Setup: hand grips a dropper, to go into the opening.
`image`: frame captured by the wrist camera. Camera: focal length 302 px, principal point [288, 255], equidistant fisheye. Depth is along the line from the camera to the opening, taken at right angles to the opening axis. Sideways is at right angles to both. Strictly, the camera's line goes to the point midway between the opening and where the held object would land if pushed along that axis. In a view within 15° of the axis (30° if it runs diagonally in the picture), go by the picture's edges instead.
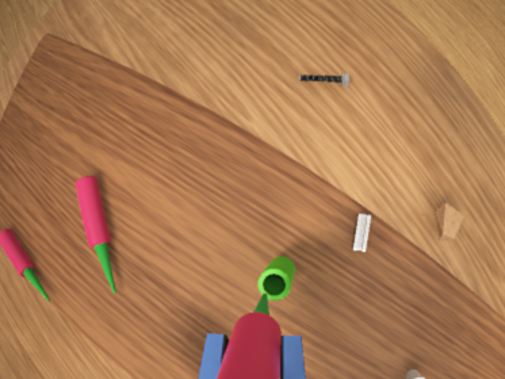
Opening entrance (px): [274, 284]
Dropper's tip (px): [265, 294]
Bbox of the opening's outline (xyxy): [262, 273, 285, 295]
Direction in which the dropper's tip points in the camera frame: [0.00, -0.25, 0.97]
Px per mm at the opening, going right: 1.8
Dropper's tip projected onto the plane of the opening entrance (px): [267, 290]
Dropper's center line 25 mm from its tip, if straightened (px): [256, 310]
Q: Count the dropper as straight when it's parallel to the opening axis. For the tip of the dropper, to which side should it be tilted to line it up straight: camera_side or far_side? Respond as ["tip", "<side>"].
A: ["tip", "far_side"]
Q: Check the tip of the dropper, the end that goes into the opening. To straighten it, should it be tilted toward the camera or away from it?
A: Away from it
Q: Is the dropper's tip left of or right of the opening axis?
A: Left
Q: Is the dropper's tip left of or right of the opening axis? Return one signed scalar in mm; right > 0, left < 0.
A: -1.9
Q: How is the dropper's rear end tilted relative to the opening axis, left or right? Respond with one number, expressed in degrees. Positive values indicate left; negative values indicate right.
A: -7
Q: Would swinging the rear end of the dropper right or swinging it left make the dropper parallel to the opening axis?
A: Left
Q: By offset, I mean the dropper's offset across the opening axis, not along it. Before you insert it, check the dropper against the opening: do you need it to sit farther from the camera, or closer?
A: Closer
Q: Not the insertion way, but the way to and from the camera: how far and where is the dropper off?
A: 4.7 mm too far from the camera
